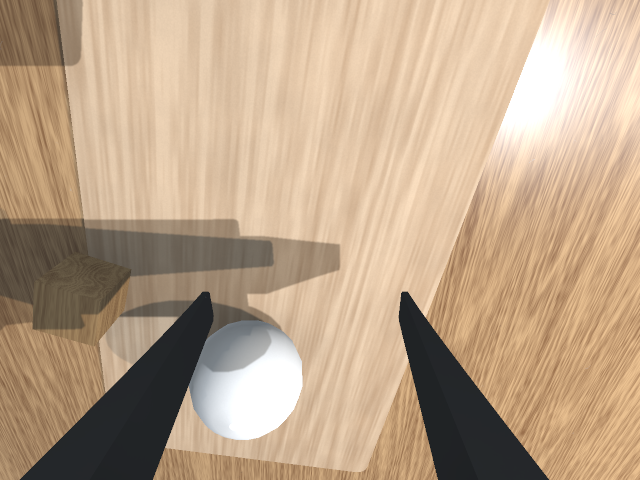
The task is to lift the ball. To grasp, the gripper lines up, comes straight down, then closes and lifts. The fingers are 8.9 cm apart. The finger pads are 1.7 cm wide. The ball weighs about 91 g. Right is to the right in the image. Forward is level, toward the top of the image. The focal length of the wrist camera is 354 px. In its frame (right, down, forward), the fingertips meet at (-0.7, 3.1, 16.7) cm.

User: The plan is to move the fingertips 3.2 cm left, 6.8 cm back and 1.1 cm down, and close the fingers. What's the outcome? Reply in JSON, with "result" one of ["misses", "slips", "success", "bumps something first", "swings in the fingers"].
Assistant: {"result": "success"}

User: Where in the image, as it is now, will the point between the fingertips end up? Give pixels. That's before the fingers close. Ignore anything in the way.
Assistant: (253, 387)

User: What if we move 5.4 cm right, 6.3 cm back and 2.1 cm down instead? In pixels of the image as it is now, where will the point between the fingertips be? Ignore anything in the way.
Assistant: (398, 369)
